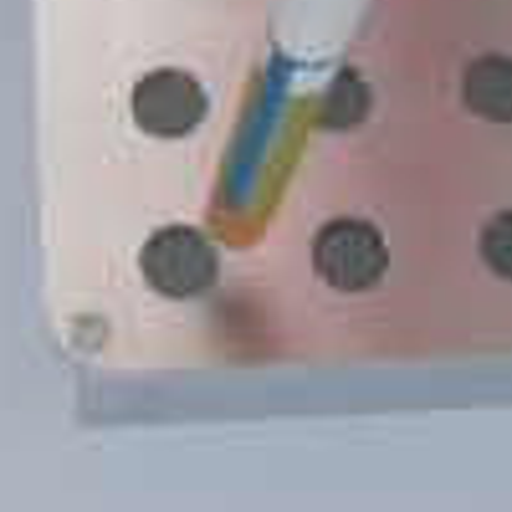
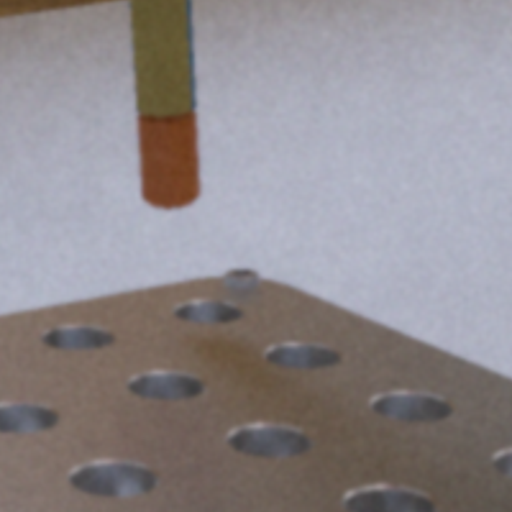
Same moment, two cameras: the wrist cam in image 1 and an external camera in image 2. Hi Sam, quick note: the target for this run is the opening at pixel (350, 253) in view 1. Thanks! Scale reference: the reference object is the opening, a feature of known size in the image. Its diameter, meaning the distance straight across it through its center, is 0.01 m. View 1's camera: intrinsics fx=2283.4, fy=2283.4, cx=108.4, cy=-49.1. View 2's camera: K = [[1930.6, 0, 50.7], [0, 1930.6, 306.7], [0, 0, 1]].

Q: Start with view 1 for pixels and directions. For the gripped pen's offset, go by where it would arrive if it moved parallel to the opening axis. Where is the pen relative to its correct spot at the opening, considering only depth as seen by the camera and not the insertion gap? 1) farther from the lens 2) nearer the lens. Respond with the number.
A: 2
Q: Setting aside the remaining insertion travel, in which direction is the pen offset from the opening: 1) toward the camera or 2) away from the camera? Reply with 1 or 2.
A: 1
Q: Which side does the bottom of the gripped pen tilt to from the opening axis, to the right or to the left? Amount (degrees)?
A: Left, 4°
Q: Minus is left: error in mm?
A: -15 mm
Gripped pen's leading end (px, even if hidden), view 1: (235, 220)
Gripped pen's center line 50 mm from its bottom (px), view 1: (297, 61)
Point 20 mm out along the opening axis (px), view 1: (365, 200)
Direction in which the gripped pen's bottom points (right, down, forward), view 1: [-0.08, 0.43, 0.90]
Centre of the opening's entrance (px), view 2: (77, 337)
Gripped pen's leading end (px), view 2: (171, 202)
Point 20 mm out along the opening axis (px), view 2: (78, 196)
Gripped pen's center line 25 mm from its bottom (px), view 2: (161, 24)
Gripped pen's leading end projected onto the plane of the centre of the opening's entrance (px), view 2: (169, 317)
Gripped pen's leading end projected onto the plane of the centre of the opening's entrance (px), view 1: (229, 263)
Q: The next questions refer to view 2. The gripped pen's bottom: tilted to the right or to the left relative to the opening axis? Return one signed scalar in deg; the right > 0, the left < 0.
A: 4
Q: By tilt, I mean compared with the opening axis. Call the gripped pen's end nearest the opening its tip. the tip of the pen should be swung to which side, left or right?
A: left
